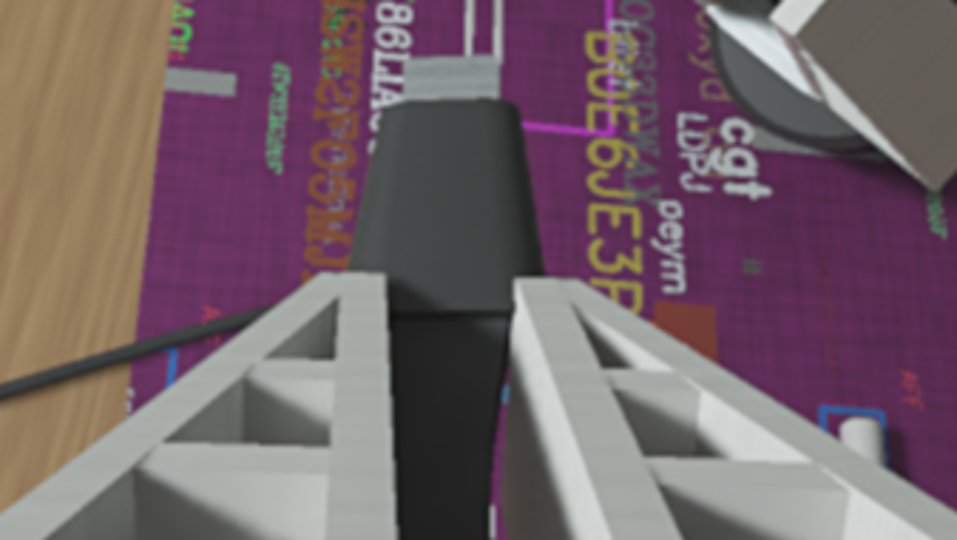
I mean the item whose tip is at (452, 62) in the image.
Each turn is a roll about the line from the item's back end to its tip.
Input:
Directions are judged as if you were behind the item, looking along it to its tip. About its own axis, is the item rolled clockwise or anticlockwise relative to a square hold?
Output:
Anticlockwise
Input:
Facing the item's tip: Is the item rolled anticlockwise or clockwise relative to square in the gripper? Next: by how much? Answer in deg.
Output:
9 deg clockwise
